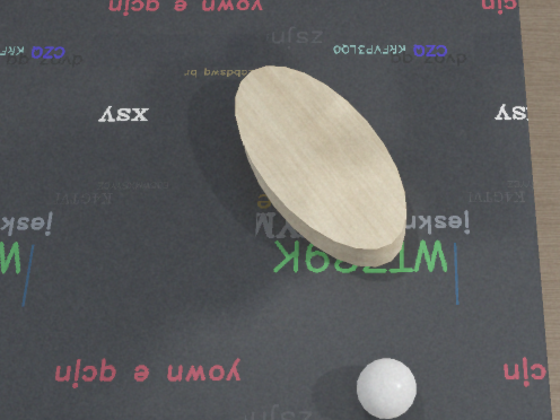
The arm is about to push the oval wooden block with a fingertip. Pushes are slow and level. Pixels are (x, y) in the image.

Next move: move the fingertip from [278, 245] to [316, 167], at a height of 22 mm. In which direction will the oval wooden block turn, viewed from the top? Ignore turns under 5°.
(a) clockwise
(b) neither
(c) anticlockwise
b
